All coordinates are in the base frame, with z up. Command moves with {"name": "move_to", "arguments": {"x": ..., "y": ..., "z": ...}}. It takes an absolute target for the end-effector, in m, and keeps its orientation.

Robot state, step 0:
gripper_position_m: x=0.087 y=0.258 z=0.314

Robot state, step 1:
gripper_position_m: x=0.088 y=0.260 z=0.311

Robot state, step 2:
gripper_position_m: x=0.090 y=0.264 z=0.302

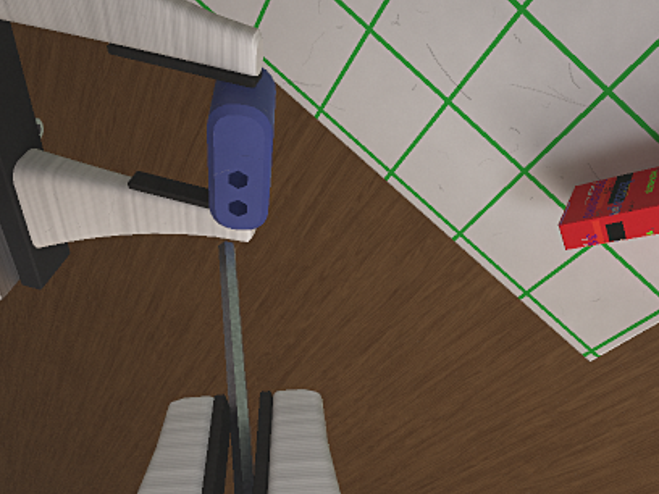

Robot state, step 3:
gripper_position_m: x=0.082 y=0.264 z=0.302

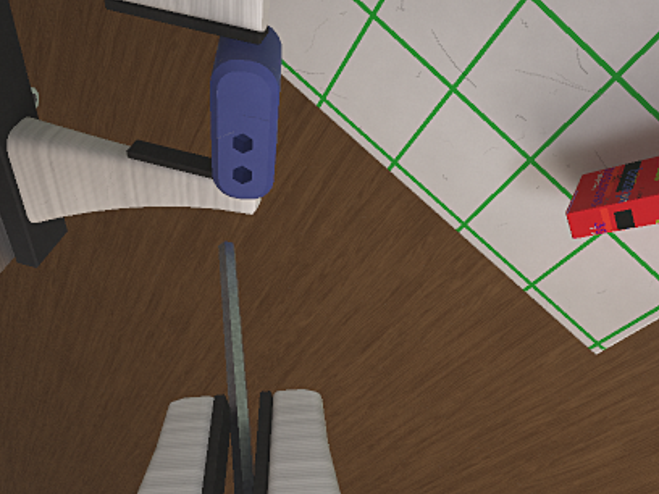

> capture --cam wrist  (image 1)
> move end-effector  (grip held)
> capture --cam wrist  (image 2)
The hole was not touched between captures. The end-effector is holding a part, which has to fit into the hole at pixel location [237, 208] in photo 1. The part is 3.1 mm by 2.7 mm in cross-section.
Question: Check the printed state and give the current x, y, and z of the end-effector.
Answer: x=0.082 y=0.264 z=0.302

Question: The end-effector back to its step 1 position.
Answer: {"name": "move_to", "arguments": {"x": 0.088, "y": 0.260, "z": 0.311}}
